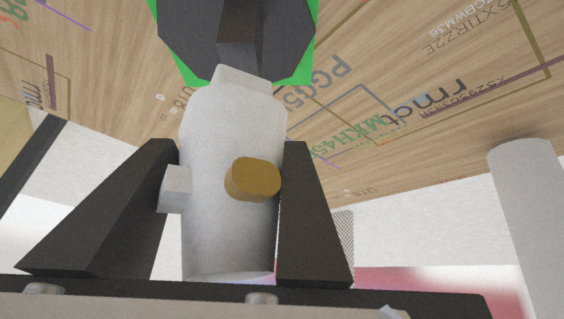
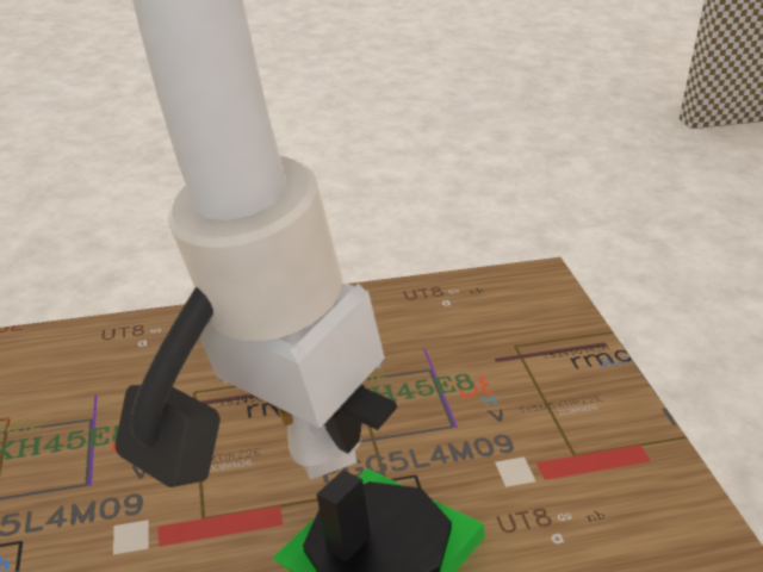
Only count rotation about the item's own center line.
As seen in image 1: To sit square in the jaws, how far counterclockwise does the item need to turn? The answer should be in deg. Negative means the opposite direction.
30
